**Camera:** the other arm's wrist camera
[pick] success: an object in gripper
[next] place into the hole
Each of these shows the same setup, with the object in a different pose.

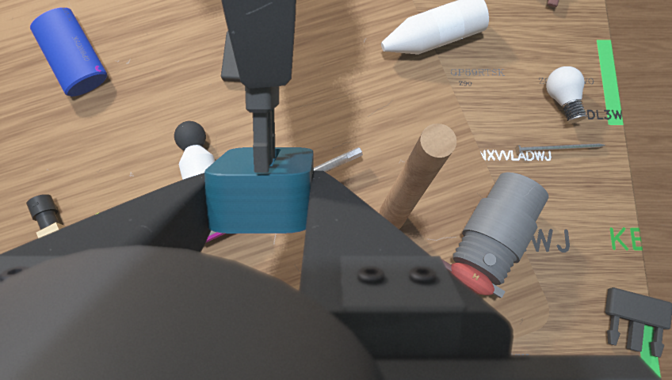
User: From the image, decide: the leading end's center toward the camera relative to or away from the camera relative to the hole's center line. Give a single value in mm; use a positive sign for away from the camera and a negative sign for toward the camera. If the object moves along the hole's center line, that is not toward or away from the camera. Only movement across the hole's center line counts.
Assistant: -16

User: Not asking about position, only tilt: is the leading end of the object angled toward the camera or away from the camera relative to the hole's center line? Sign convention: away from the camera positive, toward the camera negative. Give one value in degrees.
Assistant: -2

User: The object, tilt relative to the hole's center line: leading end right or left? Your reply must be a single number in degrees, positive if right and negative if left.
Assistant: 0

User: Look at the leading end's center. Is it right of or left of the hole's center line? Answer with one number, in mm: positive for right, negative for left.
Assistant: -1

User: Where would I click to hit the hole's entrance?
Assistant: [269, 156]

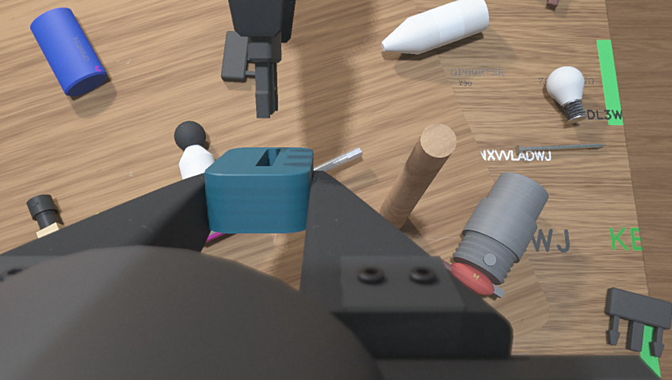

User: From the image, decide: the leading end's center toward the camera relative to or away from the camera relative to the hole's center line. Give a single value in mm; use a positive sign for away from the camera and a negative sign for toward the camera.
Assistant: 0

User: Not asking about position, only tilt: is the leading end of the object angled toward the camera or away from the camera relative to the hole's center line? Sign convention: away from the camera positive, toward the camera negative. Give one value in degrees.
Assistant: 0

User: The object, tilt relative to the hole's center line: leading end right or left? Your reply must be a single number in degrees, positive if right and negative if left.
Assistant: 0

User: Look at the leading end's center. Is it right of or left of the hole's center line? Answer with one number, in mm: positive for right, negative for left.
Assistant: 0

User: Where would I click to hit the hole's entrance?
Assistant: [269, 156]

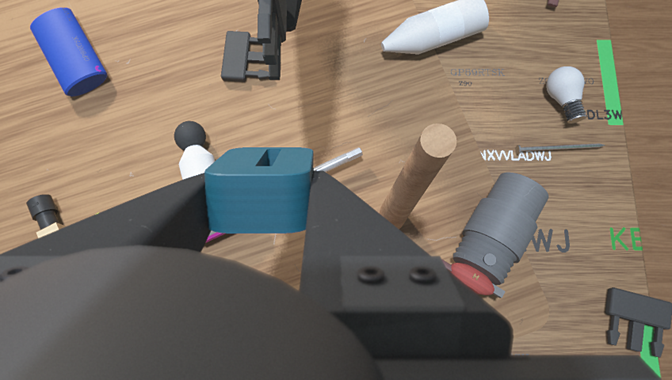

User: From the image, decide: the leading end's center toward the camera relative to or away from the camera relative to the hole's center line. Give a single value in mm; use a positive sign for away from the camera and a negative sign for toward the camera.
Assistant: +6

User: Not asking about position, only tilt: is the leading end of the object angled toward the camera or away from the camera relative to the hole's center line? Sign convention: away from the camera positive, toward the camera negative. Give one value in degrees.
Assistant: -28

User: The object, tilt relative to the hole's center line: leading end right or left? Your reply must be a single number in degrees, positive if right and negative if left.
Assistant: -3

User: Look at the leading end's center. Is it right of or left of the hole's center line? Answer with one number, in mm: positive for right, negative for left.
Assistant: +1

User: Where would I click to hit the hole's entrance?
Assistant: [269, 156]

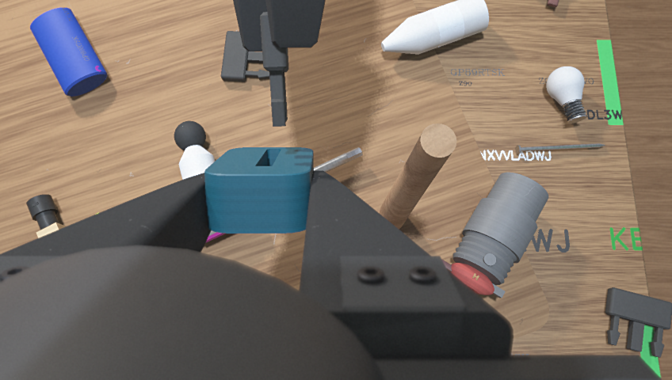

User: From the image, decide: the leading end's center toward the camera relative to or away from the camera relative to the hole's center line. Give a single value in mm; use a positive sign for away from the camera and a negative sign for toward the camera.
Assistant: 0

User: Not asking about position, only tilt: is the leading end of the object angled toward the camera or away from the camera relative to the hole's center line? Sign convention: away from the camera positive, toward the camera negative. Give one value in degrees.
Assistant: -2

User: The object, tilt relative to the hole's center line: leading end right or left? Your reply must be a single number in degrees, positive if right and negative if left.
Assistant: +2

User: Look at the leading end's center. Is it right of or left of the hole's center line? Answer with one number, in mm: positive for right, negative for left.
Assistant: +4

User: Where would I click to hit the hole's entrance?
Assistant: [269, 156]

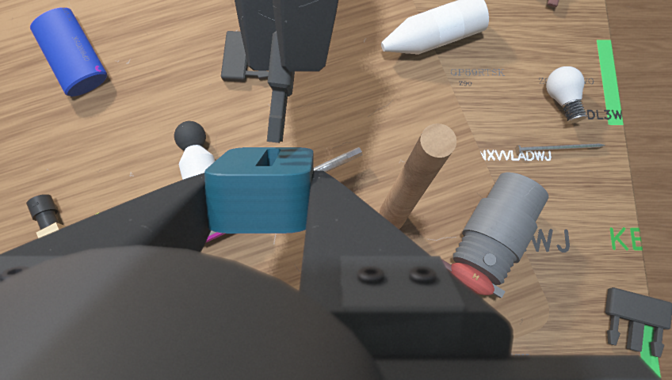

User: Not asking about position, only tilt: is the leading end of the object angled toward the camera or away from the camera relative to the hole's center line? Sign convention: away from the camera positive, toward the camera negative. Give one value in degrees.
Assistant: -7

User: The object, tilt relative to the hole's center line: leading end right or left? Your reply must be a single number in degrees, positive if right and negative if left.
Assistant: -8

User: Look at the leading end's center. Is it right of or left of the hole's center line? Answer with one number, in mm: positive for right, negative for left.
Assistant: +2

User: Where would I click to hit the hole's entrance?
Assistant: [269, 156]

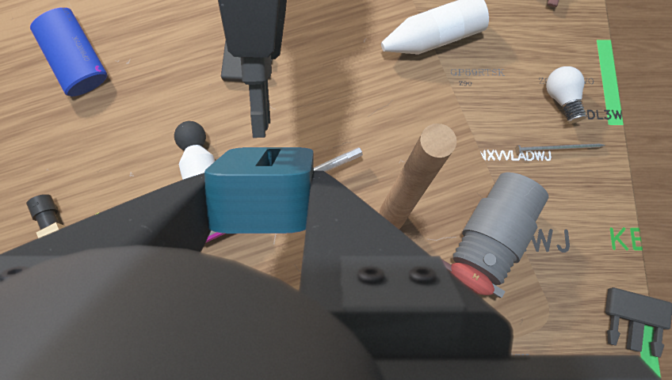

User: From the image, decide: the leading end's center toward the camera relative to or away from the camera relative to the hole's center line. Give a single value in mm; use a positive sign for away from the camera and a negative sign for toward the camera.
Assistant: +3

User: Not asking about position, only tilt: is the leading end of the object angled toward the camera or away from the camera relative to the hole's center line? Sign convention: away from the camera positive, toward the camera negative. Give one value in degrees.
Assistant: +3

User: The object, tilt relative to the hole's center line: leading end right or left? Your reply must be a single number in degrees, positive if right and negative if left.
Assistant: +2

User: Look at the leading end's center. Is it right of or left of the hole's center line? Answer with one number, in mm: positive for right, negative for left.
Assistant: -2

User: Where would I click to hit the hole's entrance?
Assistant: [269, 156]

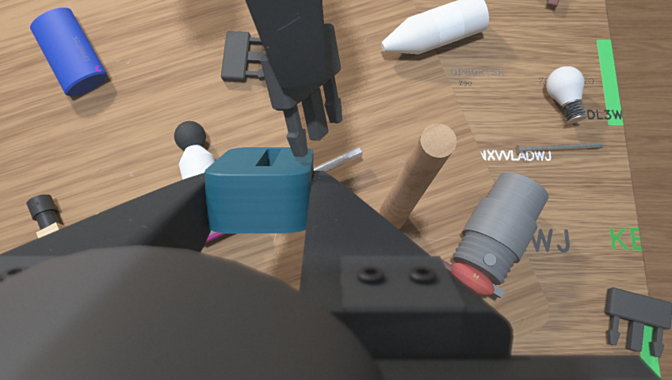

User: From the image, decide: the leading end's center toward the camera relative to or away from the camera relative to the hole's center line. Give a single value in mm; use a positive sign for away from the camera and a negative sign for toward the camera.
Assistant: -1

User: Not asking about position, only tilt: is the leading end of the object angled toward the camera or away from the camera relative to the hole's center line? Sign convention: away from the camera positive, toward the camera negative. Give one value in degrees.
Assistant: +15

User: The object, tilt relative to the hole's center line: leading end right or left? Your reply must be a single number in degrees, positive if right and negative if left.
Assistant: +11

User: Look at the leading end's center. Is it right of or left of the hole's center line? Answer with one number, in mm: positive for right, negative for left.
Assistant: +17

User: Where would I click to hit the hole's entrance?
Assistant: [269, 156]
